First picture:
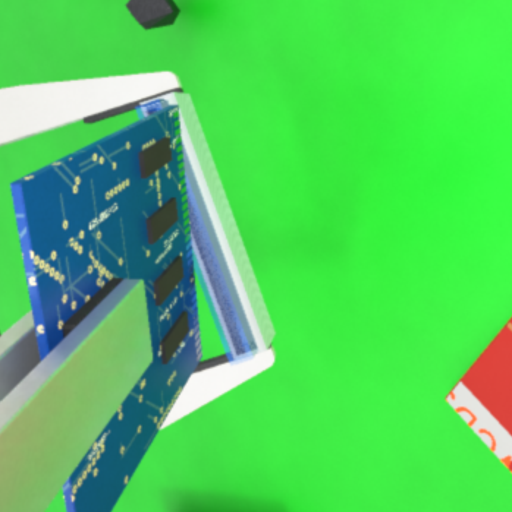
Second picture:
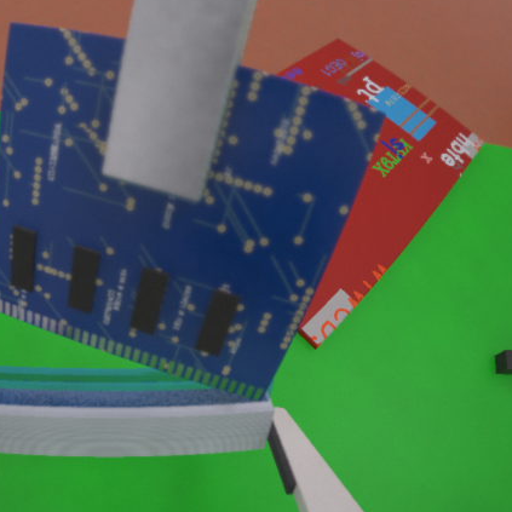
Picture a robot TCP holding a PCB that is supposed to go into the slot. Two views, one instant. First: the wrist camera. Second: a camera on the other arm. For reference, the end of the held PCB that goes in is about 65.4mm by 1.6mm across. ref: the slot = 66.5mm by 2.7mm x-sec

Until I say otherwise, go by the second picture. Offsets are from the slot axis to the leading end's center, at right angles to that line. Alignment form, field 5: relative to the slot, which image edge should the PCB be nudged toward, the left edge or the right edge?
Right edge
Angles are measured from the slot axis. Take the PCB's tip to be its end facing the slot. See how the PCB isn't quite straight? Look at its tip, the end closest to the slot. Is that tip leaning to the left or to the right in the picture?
Left
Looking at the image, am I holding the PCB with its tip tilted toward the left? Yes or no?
Yes
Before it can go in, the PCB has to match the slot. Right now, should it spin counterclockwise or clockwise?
counterclockwise
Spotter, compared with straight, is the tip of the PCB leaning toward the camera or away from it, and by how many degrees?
Away from the camera, 6°
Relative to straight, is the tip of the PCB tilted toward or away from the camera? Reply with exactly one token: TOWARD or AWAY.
AWAY
